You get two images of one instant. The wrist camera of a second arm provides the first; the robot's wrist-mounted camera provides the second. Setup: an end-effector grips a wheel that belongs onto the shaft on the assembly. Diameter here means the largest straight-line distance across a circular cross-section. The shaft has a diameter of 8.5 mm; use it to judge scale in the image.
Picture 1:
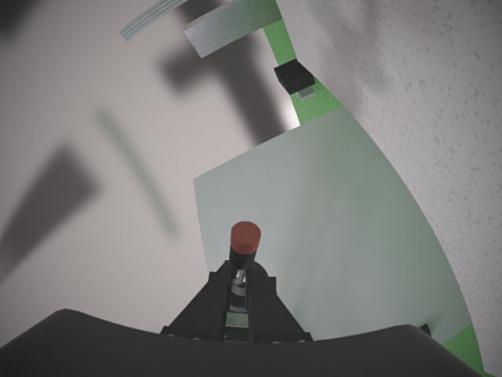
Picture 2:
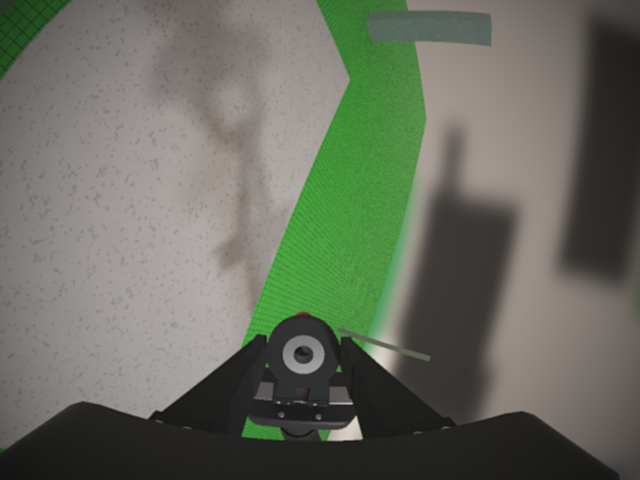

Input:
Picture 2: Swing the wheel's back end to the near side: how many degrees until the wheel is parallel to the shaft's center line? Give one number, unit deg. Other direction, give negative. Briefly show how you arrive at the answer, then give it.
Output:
Leading end at (302, 347)
10 mm back along its center line: (303, 353)
If it were straight, that would be at (303, 353)
The difference has a component of 1.0 px to the near side
At about 1.63 px/mm, that's 1.0 / 1.63 = 0.6 mm
Its back end leans asin(0.6 / 10) = 3° that way, so its leading end points to the far side
Answer: -3
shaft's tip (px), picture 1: (237, 279)
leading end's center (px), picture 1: (242, 281)
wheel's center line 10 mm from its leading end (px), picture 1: (241, 286)
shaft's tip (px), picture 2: (308, 346)
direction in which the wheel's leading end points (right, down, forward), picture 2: [-0.08, 0.07, 0.99]
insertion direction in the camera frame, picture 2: [-0.11, 0.02, 0.99]
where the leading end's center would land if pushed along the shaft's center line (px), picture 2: (302, 347)
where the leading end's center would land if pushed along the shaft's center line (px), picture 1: (242, 280)
